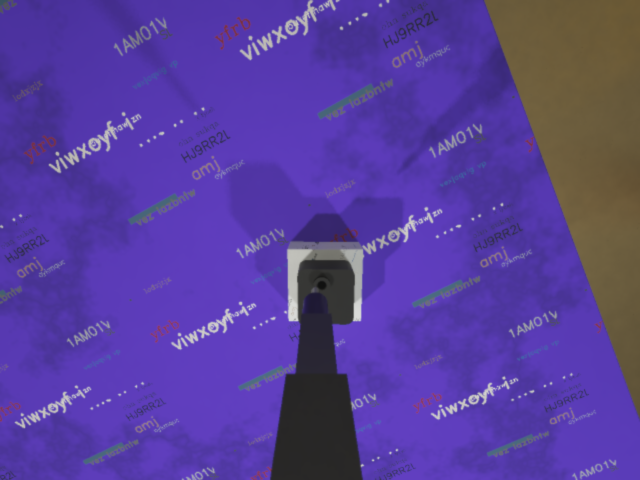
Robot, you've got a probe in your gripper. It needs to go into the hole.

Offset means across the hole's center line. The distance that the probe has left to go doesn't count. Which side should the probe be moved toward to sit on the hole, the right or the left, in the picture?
right

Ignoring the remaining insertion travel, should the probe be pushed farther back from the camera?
Yes.

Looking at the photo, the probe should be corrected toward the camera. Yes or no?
No
